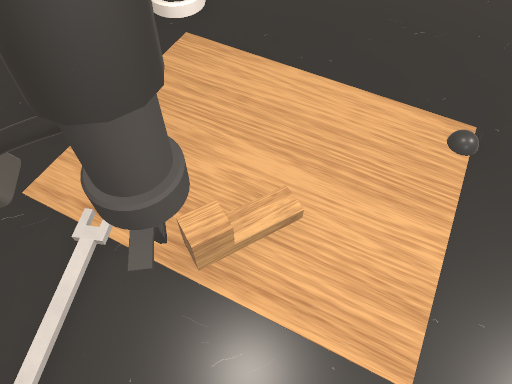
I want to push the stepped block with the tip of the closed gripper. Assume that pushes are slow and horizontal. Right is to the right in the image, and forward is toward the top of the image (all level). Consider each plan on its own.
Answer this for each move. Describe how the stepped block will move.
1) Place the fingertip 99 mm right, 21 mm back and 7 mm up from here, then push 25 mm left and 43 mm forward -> It slides, and turns counterclockwise by about 30° (seen from above).
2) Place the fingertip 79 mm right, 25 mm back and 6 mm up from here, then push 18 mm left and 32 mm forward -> It slides, and turns clockwise by about 15° (seen from above).
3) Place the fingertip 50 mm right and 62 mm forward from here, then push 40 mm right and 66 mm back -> It slides, and turns clockwise by about 50° (seen from above).
